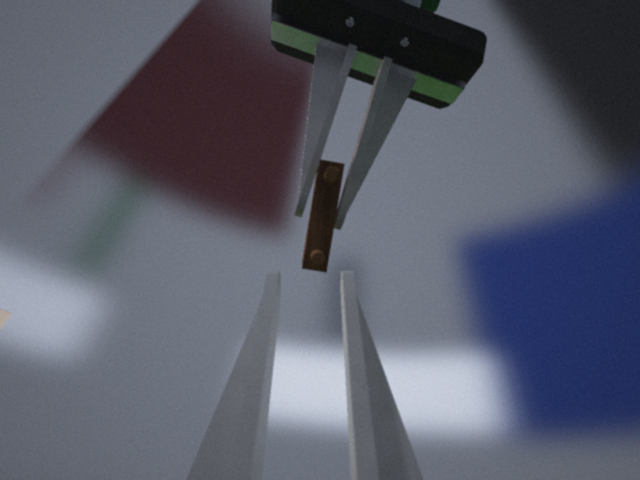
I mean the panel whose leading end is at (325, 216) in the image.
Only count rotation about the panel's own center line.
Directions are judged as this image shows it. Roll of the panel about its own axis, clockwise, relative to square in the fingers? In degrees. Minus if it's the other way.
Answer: -8.7
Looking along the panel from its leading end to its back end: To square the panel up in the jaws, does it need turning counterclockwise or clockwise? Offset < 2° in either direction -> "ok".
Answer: Clockwise
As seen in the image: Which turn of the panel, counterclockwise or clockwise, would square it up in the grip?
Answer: Clockwise
